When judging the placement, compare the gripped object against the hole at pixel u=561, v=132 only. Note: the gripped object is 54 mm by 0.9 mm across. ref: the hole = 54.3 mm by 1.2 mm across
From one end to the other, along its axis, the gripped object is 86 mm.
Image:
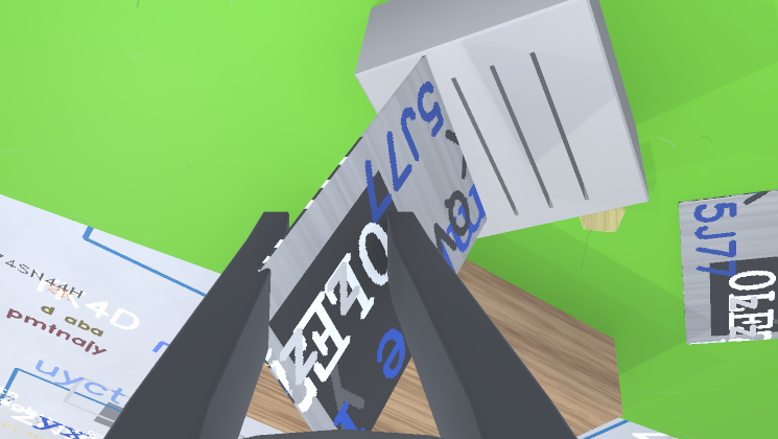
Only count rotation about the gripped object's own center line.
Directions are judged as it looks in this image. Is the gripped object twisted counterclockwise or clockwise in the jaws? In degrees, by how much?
counterclockwise, 26.8°
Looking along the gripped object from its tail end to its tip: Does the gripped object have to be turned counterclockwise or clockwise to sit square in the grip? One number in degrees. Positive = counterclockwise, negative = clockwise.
-26.8
